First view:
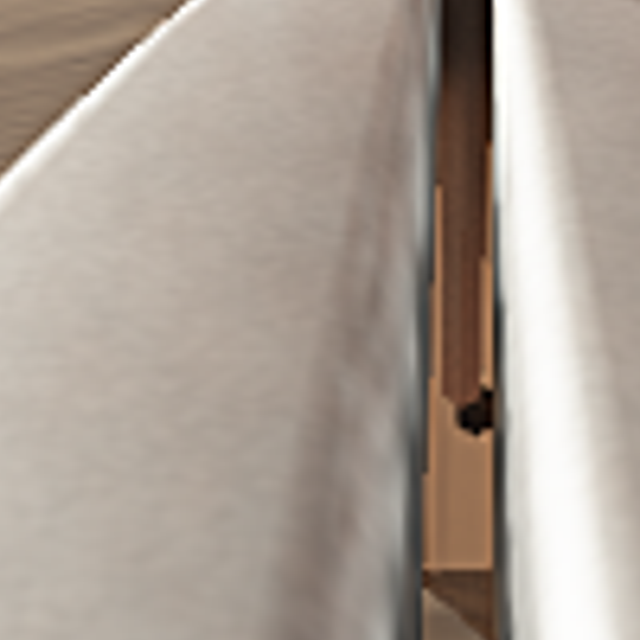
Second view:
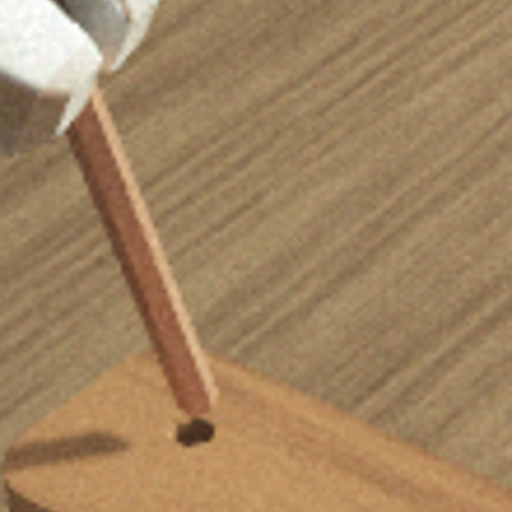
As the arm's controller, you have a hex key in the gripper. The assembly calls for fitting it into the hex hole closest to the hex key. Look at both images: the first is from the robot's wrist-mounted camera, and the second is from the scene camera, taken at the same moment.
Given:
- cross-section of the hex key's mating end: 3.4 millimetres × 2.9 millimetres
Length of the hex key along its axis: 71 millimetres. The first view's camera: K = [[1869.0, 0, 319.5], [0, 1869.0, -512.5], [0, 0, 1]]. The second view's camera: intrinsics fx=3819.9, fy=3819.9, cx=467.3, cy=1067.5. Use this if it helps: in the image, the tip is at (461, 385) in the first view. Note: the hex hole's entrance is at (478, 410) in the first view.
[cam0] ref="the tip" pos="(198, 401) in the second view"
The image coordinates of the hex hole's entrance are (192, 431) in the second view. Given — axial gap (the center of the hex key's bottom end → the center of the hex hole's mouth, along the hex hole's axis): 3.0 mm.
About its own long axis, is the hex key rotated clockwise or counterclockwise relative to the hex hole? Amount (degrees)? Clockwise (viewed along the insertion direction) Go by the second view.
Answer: Hard to tell from this view: probably between 18° clockwise and 14° counterclockwise. I'd look again from closer, or from another side.

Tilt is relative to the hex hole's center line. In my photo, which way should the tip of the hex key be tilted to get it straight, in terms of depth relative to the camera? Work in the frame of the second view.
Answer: Toward the camera

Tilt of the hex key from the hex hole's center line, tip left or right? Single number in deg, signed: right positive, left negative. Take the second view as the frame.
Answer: 10

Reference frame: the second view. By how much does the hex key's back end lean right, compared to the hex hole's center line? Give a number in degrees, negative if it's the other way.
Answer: -10

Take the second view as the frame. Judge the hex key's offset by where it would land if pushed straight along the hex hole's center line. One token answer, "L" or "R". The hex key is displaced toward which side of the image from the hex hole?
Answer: R

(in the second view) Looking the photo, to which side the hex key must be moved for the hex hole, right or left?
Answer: Left

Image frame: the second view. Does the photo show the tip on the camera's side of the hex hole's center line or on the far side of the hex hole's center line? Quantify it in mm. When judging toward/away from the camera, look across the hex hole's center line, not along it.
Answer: 0 mm
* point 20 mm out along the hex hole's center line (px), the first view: (381, 304)
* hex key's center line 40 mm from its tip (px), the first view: (464, 85)
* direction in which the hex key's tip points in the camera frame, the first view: [0.04, 0.76, 0.65]
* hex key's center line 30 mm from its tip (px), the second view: (102, 161)
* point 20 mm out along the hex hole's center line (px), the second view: (173, 217)
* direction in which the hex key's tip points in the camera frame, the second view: [0.17, 0.42, 0.89]
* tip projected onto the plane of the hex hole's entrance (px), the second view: (201, 432)
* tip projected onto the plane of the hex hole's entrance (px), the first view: (474, 400)
